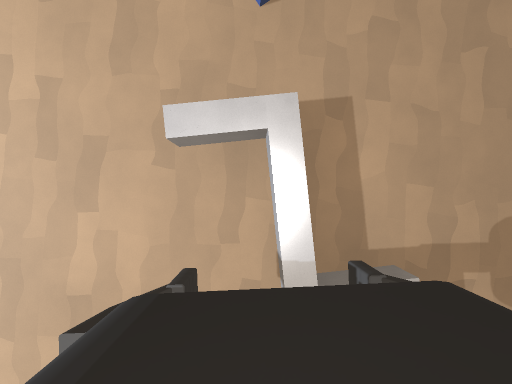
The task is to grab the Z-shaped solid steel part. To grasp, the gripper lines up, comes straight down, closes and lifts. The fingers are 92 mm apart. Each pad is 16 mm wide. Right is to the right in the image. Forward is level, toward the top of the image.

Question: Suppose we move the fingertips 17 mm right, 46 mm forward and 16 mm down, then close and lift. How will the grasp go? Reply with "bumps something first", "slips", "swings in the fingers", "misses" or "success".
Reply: success
